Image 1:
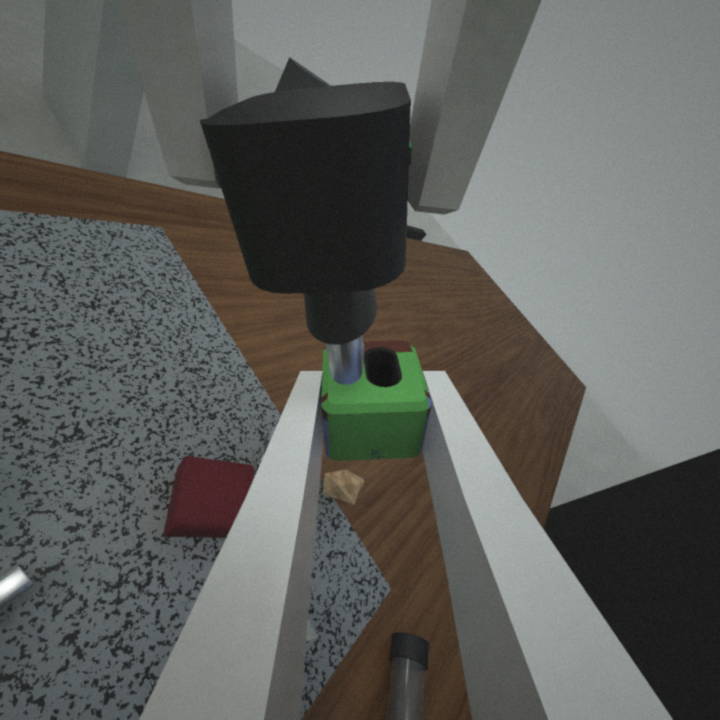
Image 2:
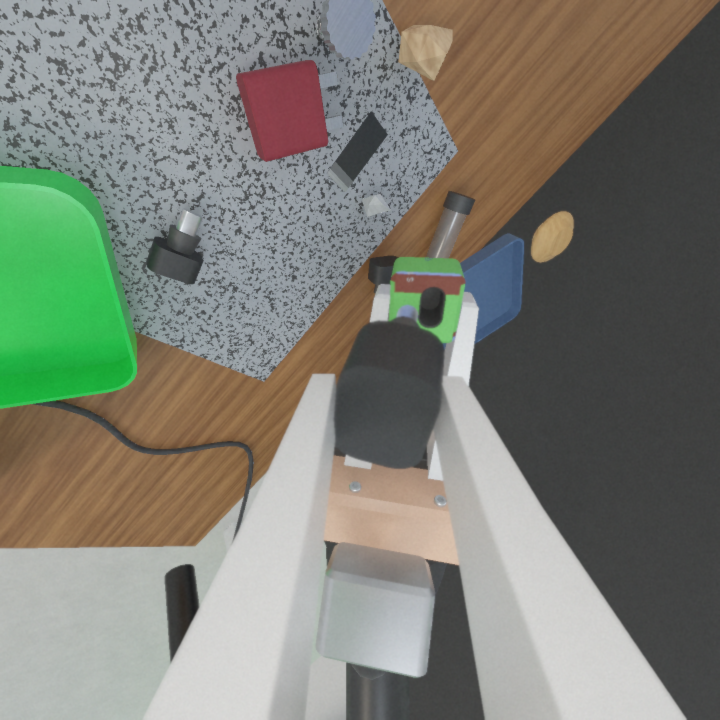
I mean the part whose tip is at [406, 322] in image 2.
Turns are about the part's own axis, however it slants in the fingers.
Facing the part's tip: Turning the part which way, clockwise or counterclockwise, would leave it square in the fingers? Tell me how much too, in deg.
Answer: Clockwise, 6°
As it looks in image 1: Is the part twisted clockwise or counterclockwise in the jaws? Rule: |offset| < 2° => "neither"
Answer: Clockwise
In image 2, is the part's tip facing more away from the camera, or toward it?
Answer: Away
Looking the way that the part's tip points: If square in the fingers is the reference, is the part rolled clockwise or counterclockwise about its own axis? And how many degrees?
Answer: Clockwise, 6°
